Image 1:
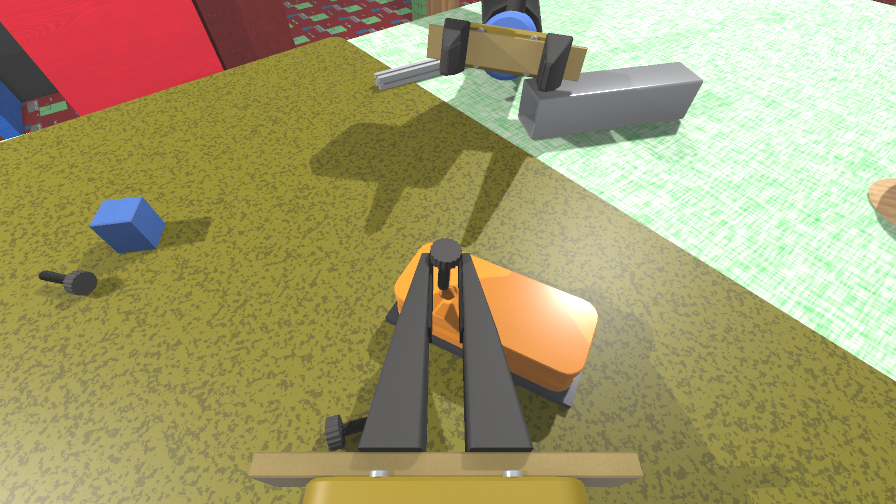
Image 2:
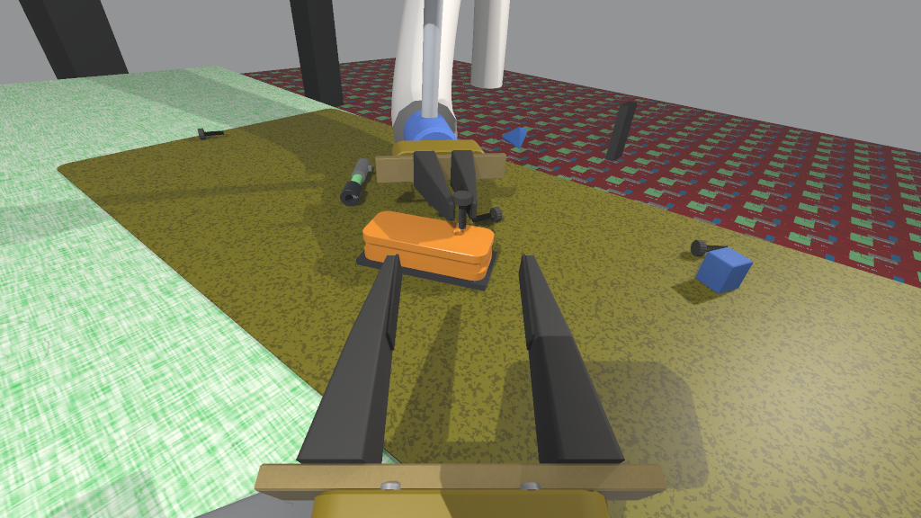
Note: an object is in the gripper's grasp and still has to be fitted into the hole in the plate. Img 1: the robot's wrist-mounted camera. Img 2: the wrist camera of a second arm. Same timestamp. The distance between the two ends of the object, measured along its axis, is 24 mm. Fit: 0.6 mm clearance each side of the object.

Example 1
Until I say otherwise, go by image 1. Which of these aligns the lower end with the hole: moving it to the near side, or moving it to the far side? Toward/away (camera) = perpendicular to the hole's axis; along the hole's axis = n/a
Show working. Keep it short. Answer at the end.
Image 1: lower end at (443, 285), hole at (448, 292)
Image 2: lower end at (462, 227), hole at (458, 232)
Let g be the gap along the axis, d the offset away from image 1's camera, and s the offset to the right in image 1
s ≈ -2.2 mm
In image 1 it looks 2.8 mm out along the axis: 0.54 g + 0.84 d + 0.01 s = 2.8
In image 2 it looks 3.3 mm out along the axis: 0.86 g - 0.5 d - 0.12 s = 3.3
Solving: g = 4.0 mm, d = 0.8 mm
=> near side
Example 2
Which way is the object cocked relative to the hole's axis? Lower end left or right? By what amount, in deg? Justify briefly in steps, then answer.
Lower end at (443, 285)
20 mm back along its center line: (445, 256)
If it were straight, that would be at (443, 256)
The difference has a component of 2.6 px right
At about 2.65 px/mm, that's 2.6 / 2.65 = 1.0 mm
Its rear end leans asin(1.0 / 20) = 3° that way, so its lower end points left
=> left, 3°
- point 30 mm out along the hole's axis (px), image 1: (448, 248)
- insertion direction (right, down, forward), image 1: [0.00, 0.62, 0.79]
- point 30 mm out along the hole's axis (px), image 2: (460, 190)
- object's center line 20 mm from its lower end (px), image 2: (462, 200)
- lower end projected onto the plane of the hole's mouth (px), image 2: (461, 232)
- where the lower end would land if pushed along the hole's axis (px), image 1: (443, 290)
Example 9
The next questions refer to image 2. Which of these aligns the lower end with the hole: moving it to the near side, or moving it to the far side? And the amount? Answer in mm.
far side, 0.3 mm
